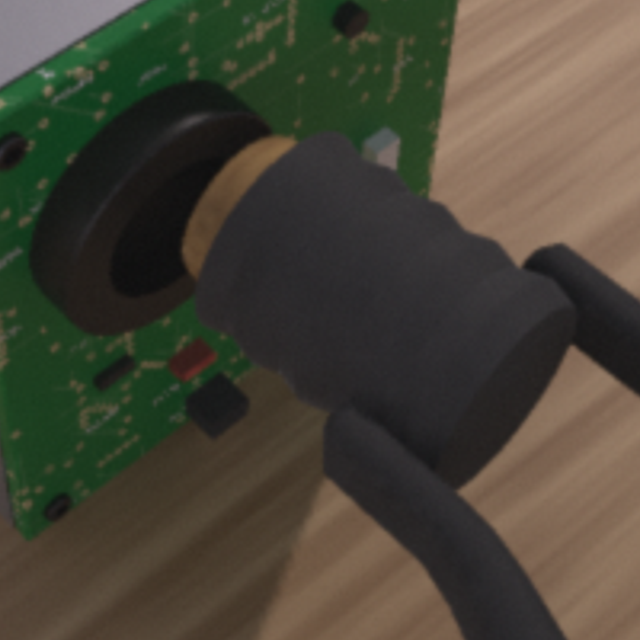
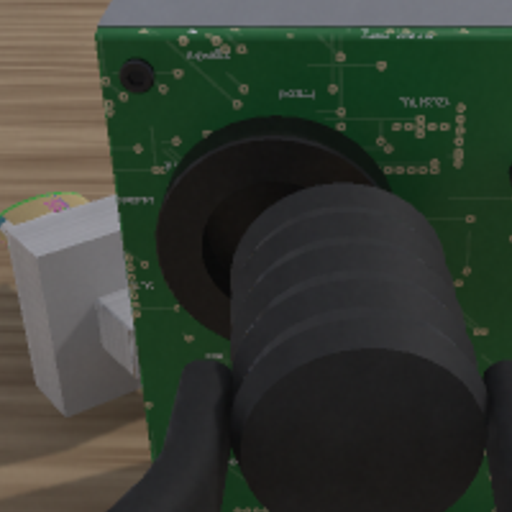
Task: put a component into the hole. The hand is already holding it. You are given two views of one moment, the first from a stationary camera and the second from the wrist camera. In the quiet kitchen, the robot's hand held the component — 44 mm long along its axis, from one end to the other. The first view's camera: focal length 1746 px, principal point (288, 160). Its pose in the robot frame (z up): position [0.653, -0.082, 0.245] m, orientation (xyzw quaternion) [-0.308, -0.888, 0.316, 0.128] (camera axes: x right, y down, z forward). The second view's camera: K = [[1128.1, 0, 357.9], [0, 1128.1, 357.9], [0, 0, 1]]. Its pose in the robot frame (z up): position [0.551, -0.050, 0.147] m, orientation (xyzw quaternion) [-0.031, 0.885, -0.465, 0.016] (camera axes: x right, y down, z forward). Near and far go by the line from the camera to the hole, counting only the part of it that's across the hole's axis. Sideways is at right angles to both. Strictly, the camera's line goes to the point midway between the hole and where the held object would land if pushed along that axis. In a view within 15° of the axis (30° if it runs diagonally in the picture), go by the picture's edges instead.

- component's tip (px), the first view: (238, 204)
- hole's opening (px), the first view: (177, 228)
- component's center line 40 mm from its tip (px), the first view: (480, 382)
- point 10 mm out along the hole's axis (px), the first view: (228, 275)
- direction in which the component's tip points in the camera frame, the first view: [-0.74, -0.53, 0.41]
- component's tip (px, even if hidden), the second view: (335, 258)
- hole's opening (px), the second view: (277, 251)
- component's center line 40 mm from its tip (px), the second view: (360, 428)
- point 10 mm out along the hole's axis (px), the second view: (273, 286)
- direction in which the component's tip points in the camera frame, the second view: [-0.09, -0.57, 0.82]
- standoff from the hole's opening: 2 mm
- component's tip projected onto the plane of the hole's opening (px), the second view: (335, 250)
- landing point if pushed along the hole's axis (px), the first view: (226, 193)

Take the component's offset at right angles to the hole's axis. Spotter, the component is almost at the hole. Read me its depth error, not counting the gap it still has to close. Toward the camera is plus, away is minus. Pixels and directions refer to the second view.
+1 mm

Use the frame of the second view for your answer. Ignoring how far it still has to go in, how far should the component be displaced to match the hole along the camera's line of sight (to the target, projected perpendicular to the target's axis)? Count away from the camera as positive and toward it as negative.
+1 mm

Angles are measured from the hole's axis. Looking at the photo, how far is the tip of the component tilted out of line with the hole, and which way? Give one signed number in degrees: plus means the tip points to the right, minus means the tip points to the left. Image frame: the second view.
-5°

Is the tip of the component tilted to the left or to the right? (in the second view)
The tip is tilted to the left.

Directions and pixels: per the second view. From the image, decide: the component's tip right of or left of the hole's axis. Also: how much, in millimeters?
right, 9 mm

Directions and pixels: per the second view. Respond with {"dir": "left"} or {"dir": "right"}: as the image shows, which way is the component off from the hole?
{"dir": "right"}

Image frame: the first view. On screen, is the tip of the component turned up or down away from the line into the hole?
down

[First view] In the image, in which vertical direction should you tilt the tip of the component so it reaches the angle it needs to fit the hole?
Up
